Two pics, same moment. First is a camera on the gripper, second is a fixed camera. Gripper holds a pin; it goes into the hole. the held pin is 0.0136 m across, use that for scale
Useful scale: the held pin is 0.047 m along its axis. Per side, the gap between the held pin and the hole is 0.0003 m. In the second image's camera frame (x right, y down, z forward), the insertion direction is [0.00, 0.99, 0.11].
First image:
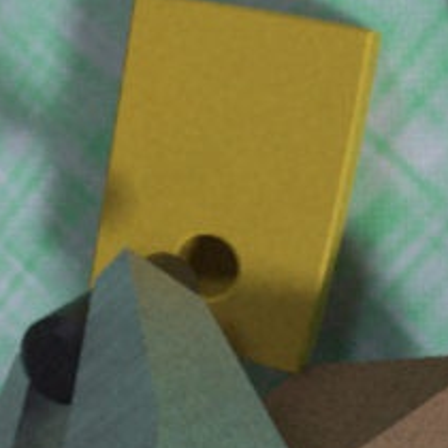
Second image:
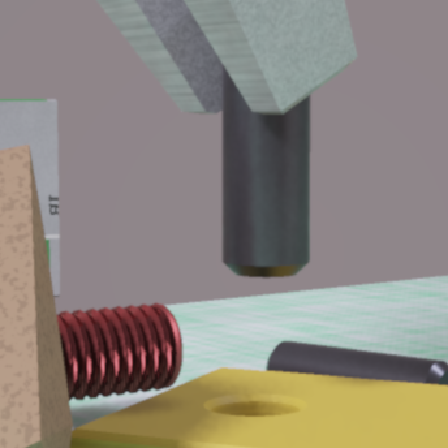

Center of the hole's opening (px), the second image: x=255, y=404
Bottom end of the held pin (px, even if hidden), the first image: x=167, y=284
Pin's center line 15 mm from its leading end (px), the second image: x=266, y=177
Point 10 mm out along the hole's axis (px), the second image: x=255, y=341
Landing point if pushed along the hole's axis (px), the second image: x=265, y=403
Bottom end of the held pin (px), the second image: x=265, y=273
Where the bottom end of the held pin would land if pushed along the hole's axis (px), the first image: x=199, y=260

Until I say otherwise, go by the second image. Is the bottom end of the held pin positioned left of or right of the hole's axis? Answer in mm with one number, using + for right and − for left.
1.6

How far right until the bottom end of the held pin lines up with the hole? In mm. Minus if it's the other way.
-1.6

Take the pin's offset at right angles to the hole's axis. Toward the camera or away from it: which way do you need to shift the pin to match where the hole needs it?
Toward
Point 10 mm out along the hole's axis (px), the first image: x=190, y=278
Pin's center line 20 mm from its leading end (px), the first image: x=128, y=313
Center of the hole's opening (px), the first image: x=205, y=267
